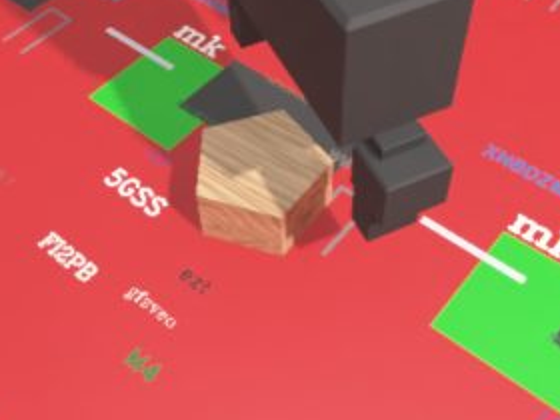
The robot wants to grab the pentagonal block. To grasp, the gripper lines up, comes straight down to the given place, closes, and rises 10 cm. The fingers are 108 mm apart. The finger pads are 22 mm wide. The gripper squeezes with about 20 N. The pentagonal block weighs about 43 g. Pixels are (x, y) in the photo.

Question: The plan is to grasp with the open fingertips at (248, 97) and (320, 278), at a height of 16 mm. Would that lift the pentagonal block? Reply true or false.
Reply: true
